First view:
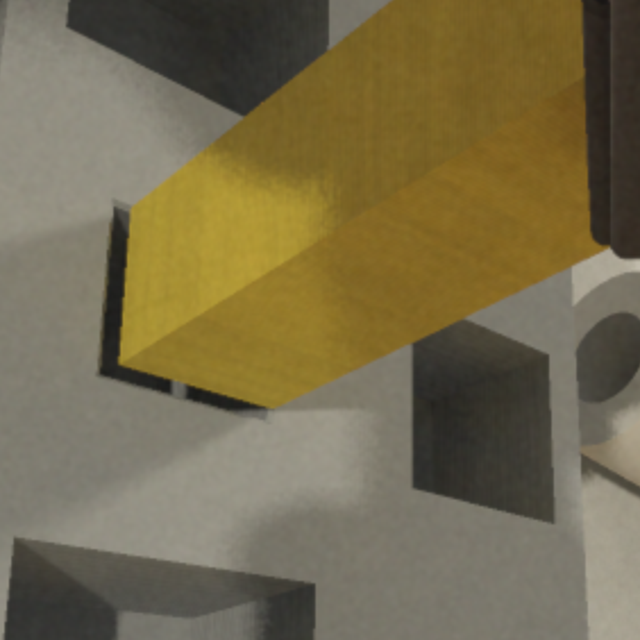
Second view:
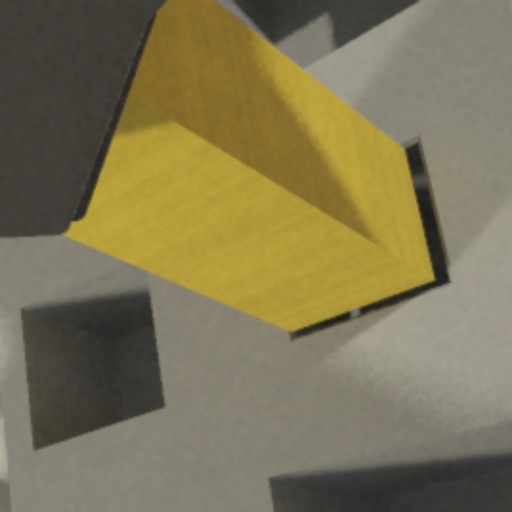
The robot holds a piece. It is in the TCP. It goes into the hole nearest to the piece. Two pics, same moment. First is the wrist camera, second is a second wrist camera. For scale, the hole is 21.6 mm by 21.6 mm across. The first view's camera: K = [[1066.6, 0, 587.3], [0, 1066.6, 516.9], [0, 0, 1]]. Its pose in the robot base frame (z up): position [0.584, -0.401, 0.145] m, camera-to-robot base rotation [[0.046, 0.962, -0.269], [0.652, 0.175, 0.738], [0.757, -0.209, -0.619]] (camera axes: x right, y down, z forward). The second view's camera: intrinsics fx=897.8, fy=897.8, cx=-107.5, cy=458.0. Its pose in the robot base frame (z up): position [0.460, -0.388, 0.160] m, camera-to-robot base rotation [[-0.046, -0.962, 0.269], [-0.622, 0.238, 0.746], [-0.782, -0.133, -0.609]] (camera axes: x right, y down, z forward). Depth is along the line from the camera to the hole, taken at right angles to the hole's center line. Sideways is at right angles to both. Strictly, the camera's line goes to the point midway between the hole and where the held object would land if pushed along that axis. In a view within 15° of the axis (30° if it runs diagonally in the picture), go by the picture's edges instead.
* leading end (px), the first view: (205, 311)
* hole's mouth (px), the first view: (195, 316)
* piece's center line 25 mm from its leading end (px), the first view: (328, 235)
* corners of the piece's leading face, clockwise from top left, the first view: (131, 207), (278, 266), (273, 409), (119, 364)
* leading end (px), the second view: (345, 243)
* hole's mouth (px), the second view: (352, 242)
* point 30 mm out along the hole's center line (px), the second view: (239, 175)
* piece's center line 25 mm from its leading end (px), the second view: (252, 189)
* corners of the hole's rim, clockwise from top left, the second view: (271, 209), (416, 140), (448, 281), (293, 336)
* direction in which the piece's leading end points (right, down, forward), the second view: [0.78, 0.13, 0.61]
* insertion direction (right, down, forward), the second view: [0.78, 0.13, 0.61]
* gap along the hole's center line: 0.12 cm
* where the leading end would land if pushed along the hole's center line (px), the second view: (349, 246)
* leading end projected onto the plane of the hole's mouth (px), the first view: (199, 315)

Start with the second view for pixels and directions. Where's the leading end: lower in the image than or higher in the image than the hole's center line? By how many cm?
0.06 cm lower

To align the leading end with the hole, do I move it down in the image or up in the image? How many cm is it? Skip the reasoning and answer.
0.06 cm up

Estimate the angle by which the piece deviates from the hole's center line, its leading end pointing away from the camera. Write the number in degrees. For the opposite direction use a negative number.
0
